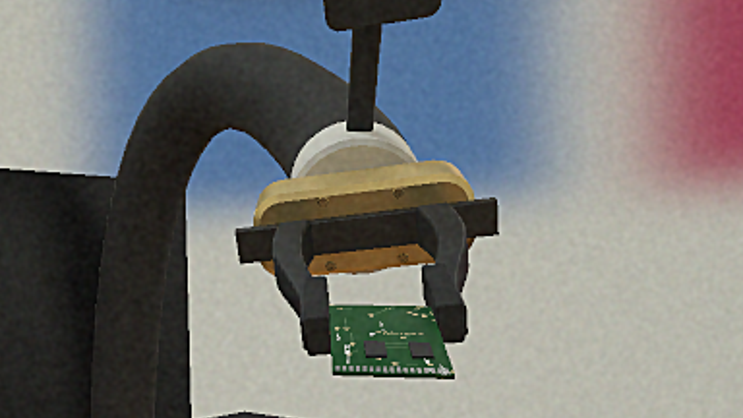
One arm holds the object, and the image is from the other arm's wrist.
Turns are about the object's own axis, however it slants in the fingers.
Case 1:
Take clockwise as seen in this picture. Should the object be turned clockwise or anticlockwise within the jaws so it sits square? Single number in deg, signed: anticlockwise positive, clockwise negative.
8
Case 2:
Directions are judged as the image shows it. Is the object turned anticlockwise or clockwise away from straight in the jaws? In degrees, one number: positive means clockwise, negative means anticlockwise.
8
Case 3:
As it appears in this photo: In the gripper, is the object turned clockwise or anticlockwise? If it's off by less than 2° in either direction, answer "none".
Clockwise
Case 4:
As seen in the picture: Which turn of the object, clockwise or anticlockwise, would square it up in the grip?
Anticlockwise
